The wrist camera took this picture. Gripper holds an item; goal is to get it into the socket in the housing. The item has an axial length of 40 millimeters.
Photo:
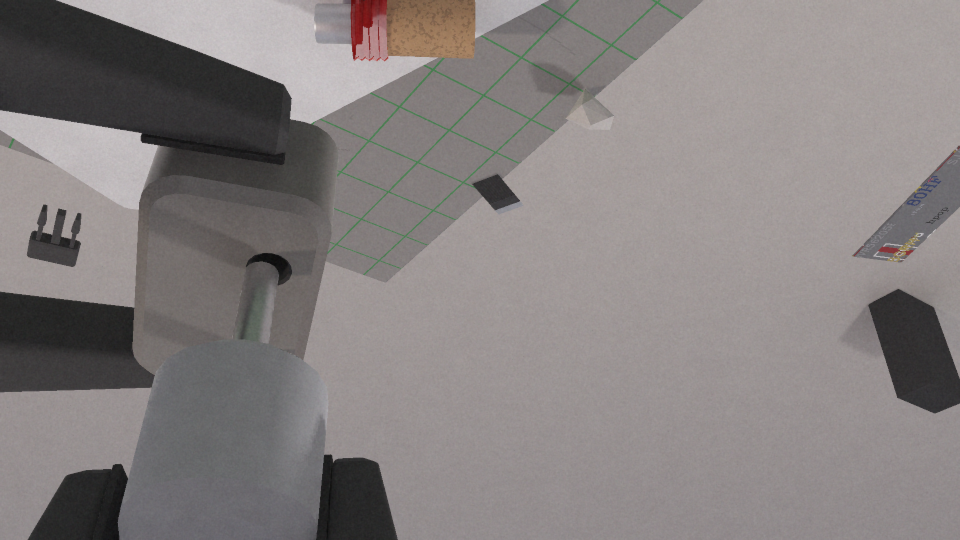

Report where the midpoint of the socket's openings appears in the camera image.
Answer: [260, 319]

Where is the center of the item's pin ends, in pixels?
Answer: [259, 319]

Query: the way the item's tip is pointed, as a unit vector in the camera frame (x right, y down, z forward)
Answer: [-0.05, -0.70, 0.71]

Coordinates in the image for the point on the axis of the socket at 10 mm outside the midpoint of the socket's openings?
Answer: [251, 372]

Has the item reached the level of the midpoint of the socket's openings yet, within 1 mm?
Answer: Yes

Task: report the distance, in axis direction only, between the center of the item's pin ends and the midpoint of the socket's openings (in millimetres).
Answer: 0.9

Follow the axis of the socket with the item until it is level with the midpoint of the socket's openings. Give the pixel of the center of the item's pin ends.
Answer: [259, 315]

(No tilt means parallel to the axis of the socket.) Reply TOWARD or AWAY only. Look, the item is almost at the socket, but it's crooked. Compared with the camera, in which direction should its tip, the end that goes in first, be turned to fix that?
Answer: AWAY

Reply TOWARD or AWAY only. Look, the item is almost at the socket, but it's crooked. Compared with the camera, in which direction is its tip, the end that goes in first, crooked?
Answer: TOWARD

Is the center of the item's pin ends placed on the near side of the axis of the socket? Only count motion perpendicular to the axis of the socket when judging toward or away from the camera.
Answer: Yes

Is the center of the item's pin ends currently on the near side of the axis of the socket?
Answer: Yes

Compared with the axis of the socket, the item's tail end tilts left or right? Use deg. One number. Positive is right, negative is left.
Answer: 0

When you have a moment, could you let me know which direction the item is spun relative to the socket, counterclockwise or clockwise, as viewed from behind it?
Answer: Counterclockwise

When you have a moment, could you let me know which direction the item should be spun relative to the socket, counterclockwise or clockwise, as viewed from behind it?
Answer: Clockwise

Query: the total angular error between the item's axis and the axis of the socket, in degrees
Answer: 2
